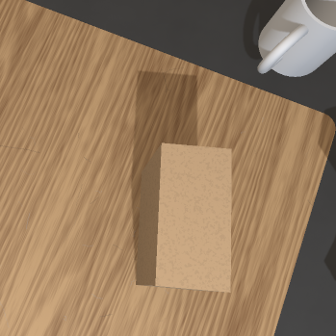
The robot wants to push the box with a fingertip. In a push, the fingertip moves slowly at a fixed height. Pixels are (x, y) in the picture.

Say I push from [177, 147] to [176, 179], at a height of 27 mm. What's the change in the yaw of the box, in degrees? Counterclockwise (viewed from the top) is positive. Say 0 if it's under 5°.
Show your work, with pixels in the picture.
In the picture, it goes mostly down.
The center of mass is at [179, 222]. Projected to the push's height, it's at [174, 225].
The push's line passes through the center of mass.
Pushing down, through the center of mass, slides it with almost no turn.
Answer: 0
